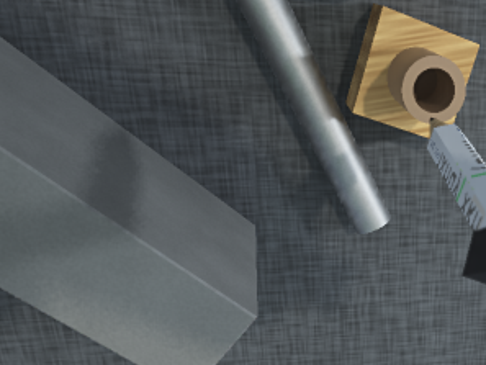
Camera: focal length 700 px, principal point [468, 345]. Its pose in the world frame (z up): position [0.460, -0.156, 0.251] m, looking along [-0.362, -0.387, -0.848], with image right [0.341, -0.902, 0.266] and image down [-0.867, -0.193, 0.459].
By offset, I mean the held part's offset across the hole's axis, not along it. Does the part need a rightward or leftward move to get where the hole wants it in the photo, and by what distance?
Rightward, 3.0 mm
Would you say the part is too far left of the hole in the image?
Yes
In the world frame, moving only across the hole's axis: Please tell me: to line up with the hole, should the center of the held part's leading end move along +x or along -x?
+x
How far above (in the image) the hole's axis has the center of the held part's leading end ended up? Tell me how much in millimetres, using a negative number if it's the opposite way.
-6.2
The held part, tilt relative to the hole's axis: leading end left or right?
Right
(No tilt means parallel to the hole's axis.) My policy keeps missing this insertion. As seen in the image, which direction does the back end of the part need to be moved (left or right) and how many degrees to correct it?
Right, 2 degrees
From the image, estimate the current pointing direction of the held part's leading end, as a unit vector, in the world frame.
[0.10, -0.01, -0.99]
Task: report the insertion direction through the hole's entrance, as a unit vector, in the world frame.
[0.00, 0.00, -1.00]
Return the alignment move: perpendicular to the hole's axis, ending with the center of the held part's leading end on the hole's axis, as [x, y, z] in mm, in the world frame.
[6.8, -0.6, 0.0]
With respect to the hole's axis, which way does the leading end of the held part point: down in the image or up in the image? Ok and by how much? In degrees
5° up
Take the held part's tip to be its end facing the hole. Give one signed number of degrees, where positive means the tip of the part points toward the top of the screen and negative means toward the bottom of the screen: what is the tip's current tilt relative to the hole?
5
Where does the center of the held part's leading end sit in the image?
[431, 119]
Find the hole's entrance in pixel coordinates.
[434, 90]
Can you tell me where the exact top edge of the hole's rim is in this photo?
[433, 67]
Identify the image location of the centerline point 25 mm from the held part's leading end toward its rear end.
[449, 147]
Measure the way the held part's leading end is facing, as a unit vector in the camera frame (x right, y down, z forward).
[-0.22, -0.54, 0.81]
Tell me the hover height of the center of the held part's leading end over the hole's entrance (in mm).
9.0
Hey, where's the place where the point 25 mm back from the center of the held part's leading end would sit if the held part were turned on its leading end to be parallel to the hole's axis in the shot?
[453, 137]
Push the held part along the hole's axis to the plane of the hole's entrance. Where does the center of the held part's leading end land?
[424, 113]
